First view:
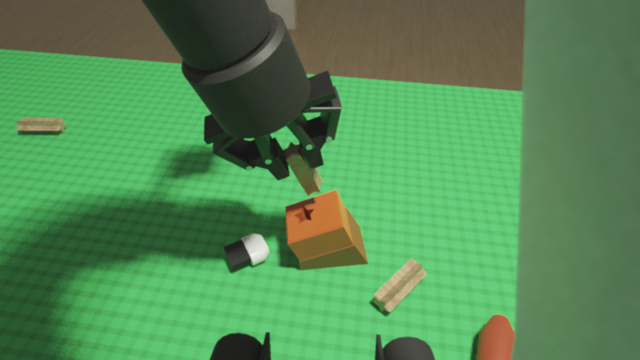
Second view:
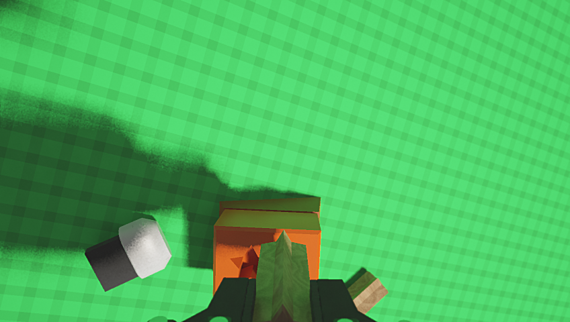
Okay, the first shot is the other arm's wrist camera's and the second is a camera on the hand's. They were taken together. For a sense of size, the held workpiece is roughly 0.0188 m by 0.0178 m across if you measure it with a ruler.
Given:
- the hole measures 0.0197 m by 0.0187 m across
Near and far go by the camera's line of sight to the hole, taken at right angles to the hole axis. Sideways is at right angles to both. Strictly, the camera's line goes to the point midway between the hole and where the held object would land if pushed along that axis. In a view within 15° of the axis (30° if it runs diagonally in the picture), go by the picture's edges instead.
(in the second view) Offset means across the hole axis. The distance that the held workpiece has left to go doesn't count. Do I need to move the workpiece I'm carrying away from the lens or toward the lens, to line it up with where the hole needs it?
I need to move it away from the lens.
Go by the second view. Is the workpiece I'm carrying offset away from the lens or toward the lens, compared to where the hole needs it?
It's offset toward the lens.
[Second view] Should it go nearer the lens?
No
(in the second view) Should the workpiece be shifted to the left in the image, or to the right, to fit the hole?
It should be shifted to the left.
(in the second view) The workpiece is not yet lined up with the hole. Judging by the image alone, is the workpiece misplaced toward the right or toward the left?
Toward the right
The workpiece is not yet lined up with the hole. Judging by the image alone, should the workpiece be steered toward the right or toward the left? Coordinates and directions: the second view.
Toward the left
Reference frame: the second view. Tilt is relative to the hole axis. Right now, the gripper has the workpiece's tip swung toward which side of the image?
Left
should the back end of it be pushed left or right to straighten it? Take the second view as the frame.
left
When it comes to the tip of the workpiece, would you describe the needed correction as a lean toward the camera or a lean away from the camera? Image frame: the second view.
Away
